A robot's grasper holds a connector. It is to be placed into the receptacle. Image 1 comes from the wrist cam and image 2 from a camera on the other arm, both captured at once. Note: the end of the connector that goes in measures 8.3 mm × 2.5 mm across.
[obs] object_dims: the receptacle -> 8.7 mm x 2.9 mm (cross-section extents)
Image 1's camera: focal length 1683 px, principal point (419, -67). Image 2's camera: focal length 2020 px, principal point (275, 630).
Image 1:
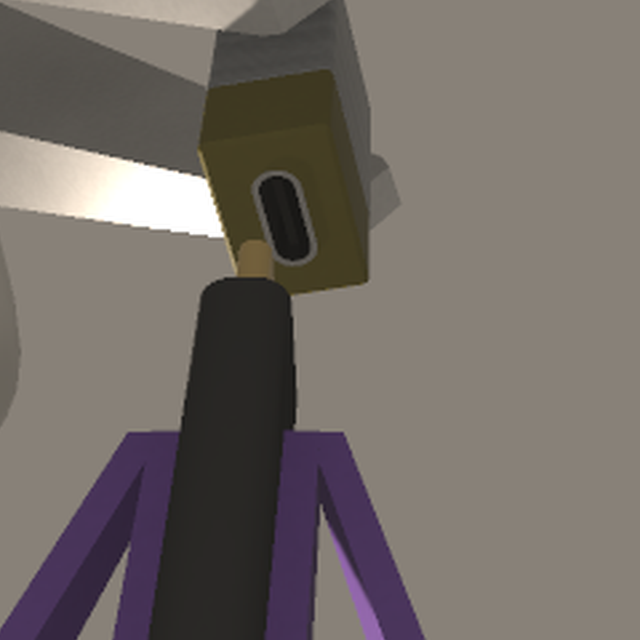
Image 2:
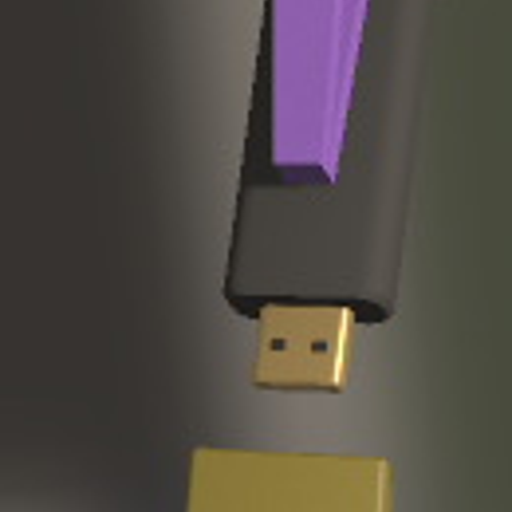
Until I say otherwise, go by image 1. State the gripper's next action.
Tilt the connector's back end 3° nearer to the camera, pivoting on its tip. Twist it 10° anticlockwise, as seen from its back end. Move the connector 2 mm to the right. Then push it straight in.
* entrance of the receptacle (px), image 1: (285, 218)
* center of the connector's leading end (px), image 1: (258, 277)
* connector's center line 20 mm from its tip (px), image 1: (233, 490)
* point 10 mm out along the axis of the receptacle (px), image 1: (278, 303)
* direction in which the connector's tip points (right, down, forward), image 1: [0.00, -0.54, 0.84]
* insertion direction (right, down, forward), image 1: [-0.02, -0.49, 0.87]
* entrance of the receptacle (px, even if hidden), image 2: (293, 470)
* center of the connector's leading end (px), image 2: (297, 387)
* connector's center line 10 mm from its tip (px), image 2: (312, 276)
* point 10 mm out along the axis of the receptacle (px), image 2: (302, 359)
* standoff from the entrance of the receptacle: 7 mm
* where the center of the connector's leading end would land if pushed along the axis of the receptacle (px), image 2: (290, 464)
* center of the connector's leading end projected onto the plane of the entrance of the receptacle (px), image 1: (263, 221)

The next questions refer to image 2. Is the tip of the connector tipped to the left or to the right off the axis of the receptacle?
left

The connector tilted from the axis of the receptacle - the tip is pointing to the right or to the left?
left

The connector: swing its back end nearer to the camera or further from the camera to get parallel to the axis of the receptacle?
further

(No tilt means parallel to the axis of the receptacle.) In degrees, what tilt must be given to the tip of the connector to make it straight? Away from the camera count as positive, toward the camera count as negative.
-2°
